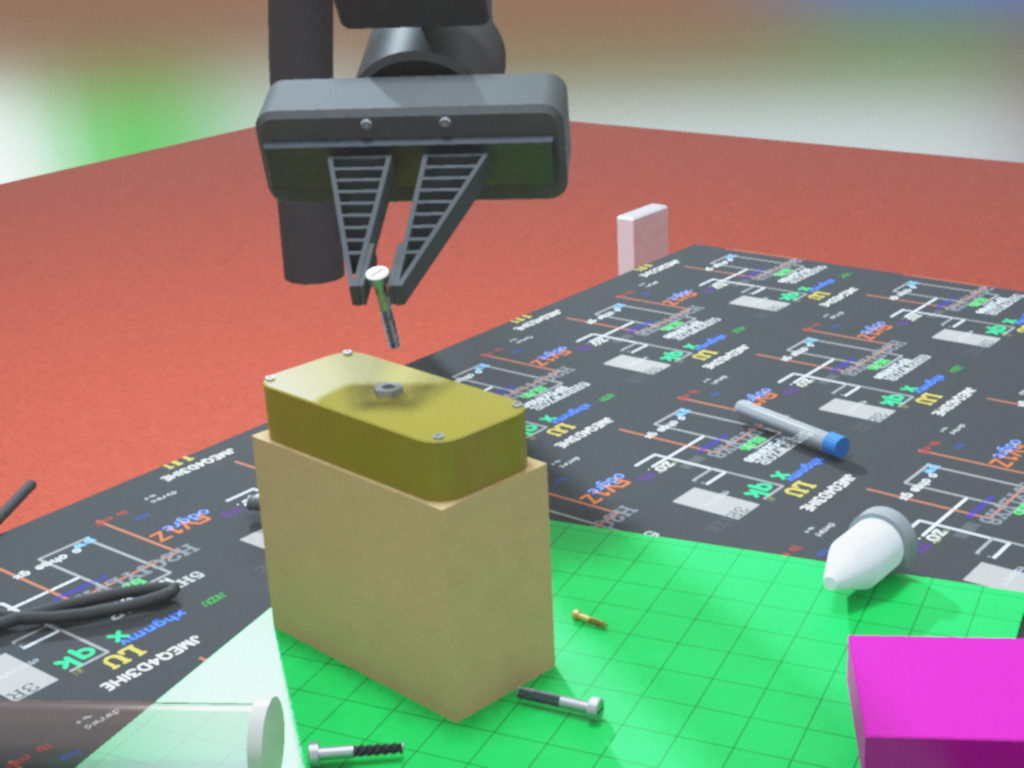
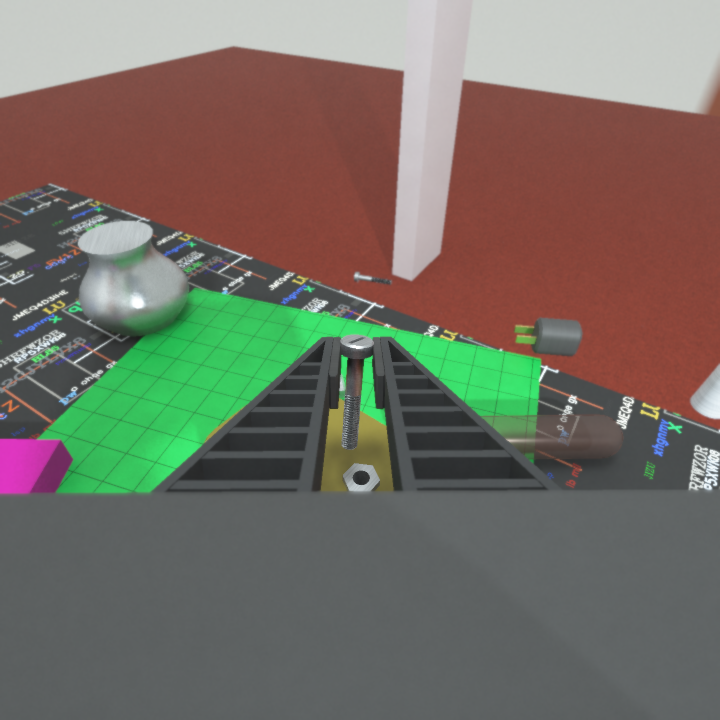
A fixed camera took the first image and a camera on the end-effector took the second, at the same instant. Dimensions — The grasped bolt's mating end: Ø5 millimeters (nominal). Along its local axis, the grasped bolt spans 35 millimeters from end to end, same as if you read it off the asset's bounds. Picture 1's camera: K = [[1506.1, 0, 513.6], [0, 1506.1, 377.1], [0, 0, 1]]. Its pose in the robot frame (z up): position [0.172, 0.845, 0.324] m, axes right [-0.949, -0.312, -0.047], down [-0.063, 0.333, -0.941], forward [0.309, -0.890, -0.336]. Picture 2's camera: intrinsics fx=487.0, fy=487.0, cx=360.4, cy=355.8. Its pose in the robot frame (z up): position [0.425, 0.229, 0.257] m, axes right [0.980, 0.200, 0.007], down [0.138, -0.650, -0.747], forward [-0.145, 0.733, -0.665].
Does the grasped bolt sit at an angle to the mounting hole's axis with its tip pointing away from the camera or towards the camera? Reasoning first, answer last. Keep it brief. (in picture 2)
Tip at [349, 445]
30 mm back along its center line: [355, 357]
If it were straight, that would be at [348, 375]
The difference has a component of 22.5 px away from the camera
At about 2.46 px/mm, that's 22.5 / 2.46 = 9.1 mm
Its back end leans asin(9.1 / 30) = 18° that way, so its tip points towards the camera
So: towards
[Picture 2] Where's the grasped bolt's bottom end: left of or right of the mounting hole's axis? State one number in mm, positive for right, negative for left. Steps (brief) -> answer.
Tip at [349, 445], mounting hole at [361, 477]
Gap along the axis ≈ 17.2 mm
Pushed straight in, it lands at [349, 478]
Its miss has a component of 11.5 px left
Scale that way ≈ 3.01 px/mm
Offset = 11.5 / 3.01 = 3.8 mm
So: -3.8
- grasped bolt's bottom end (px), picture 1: [394, 345]
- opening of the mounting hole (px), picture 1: [388, 386]
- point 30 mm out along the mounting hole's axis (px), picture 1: [382, 315]
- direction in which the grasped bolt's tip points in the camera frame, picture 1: [0.15, 0.79, 0.60]
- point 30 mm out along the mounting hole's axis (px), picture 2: [362, 418]
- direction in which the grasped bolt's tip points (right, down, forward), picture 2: [-0.07, 0.91, 0.40]
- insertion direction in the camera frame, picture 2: [-0.01, 0.75, 0.66]
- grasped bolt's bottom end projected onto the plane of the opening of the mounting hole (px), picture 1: [397, 386]
